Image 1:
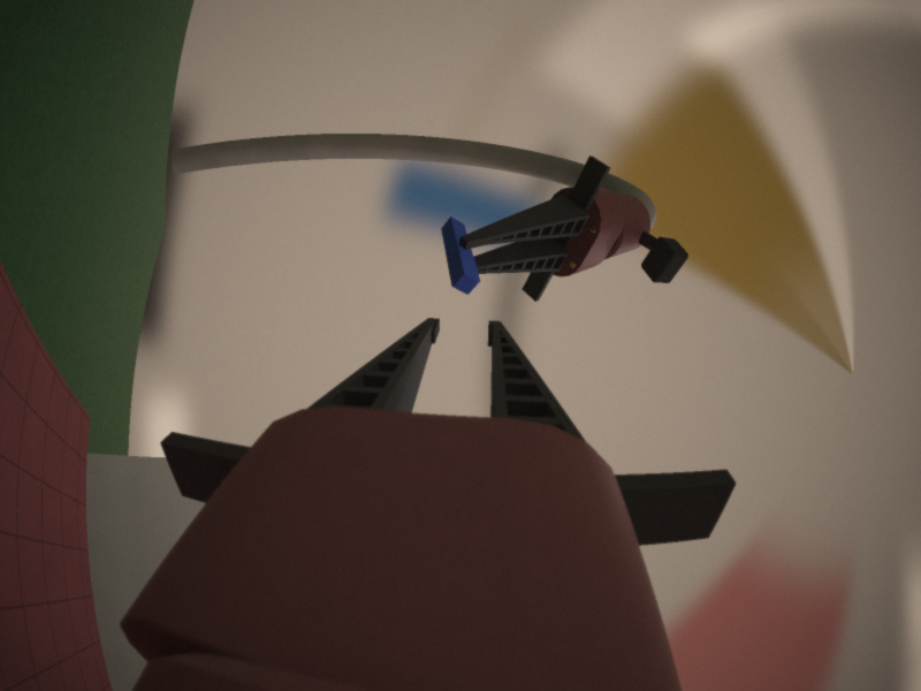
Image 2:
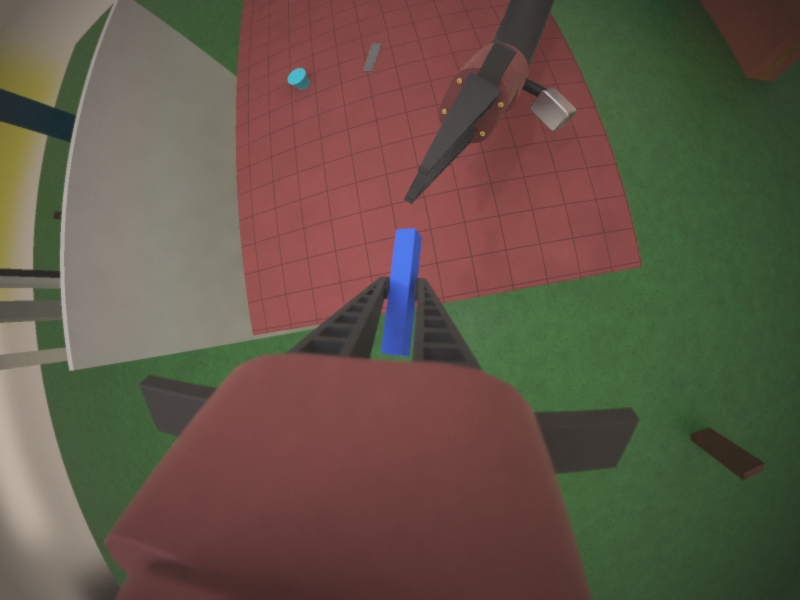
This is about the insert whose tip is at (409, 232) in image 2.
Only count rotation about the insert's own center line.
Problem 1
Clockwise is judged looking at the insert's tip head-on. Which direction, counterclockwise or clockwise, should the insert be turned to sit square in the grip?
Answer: Counterclockwise
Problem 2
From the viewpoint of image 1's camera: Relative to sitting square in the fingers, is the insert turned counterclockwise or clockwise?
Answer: Clockwise
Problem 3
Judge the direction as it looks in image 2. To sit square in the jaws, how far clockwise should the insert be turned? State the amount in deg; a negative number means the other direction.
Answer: 19.6
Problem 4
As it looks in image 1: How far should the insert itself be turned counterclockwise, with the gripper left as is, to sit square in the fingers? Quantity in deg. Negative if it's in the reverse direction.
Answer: 19.6
